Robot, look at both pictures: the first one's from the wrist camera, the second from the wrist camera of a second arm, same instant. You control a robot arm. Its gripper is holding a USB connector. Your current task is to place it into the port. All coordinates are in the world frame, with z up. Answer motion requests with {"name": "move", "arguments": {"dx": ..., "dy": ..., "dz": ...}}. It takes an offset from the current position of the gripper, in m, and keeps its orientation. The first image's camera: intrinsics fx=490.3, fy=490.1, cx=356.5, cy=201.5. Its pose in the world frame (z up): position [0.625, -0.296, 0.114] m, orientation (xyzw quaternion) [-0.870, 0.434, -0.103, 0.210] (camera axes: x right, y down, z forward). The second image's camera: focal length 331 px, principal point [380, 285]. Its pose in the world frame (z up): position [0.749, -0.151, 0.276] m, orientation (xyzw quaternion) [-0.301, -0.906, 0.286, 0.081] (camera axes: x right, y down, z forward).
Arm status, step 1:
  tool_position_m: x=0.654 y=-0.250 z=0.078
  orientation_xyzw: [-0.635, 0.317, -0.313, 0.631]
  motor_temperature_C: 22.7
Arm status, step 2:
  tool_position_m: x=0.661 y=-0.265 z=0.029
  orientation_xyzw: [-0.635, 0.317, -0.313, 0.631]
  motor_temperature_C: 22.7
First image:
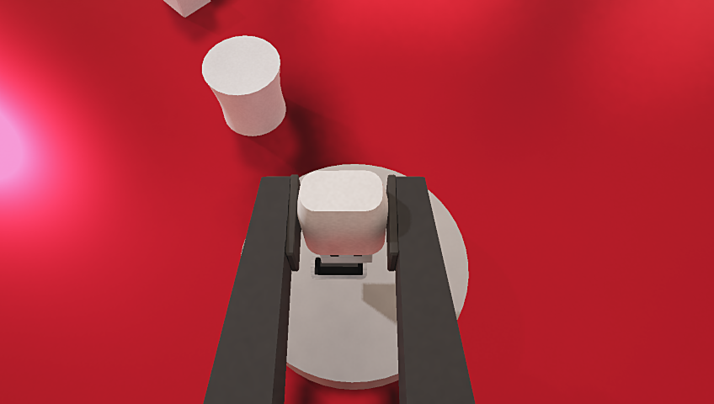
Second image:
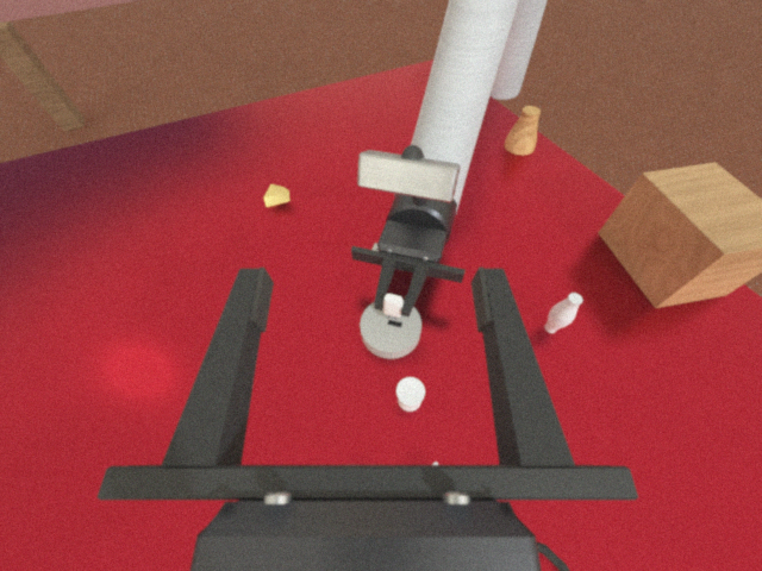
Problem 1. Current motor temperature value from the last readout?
22.7 C
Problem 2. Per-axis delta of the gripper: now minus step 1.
x=0.007 y=-0.015 z=-0.049
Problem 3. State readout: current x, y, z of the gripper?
x=0.661 y=-0.265 z=0.029
